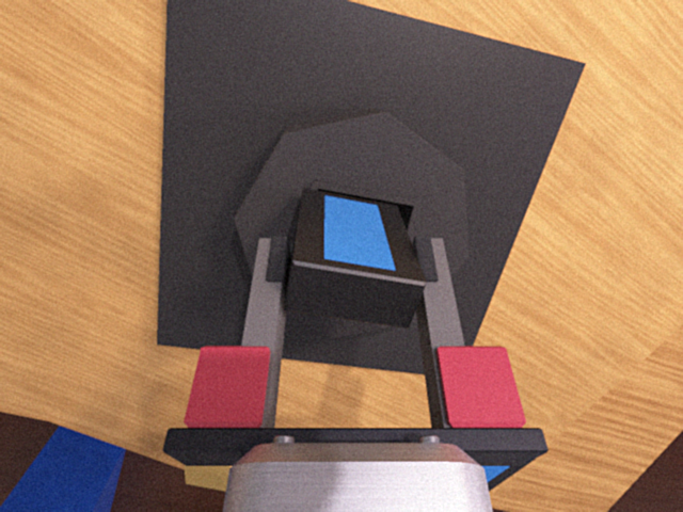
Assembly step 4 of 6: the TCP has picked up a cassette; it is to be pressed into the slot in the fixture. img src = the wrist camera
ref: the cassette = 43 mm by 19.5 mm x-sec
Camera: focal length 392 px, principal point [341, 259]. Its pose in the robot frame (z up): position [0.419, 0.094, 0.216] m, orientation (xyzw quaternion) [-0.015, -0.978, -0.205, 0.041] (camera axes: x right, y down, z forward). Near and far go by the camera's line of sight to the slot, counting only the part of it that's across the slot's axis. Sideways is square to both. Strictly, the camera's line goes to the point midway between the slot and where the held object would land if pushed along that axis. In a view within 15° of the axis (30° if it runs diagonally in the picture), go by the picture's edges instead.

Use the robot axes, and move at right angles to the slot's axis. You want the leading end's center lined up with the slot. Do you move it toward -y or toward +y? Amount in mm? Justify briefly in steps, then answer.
Move to the right ≈ 6.0 mm, along [-0.94, -0.34, 0.00]
Move away from the viewer ≈ 6.4 mm, along [-0.34, 0.94, 0.00]
y: 6.0 × -0.34 + 6.4 × 0.94 = 4.0 mm
So: +y, 4.0 mm

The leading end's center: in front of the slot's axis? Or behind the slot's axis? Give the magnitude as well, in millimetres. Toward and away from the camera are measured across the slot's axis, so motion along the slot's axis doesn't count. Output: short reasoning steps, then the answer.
Leading end at [345, 215], slot at [361, 220]
Gap along the axis ≈ 4.4 mm
Pushed straight in, it lands at [345, 212]
Its miss has a component of 12.9 px toward the viewer
Scale that way ≈ 2.01 px/mm
Offset = 12.9 / 2.01 = 6.4 mm
So: in front, 6.4 mm

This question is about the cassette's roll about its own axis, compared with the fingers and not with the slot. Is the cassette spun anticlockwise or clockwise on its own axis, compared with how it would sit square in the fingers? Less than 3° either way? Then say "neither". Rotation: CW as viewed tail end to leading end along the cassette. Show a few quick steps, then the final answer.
Across its leading end, its midline runs from [301, 207] to [389, 223]
Square in the fingers, that would run from [300, 216] to [390, 215]
So it's rolled about 12° clockwise
So: clockwise

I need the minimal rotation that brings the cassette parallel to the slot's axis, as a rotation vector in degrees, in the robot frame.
[7, -3, 0]

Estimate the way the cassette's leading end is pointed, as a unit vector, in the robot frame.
[-0.05, -0.13, -0.99]

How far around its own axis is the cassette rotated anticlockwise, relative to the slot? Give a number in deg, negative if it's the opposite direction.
0

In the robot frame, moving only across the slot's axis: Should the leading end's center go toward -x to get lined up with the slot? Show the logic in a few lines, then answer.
Move to the right ≈ 6.0 mm, along [-0.94, -0.34, 0.00]
Move away from the viewer ≈ 6.4 mm, along [-0.34, 0.94, 0.00]
x: 6.0 × -0.94 + 6.4 × -0.34 = -7.8 mm
So: yes

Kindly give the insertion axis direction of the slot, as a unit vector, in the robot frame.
[0.00, 0.00, -1.00]

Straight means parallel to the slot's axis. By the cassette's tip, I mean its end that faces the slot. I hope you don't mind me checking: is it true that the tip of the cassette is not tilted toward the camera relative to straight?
No

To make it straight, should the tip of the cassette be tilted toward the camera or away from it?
The tip should be tilted 6° away from the camera.

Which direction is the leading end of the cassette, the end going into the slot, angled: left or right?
right

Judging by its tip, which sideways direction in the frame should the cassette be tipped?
Left
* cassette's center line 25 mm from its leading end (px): [348, 241]
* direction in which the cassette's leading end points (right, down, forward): [-0.03, -0.52, 0.86]
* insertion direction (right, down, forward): [-0.09, -0.40, 0.91]
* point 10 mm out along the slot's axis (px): [364, 227]
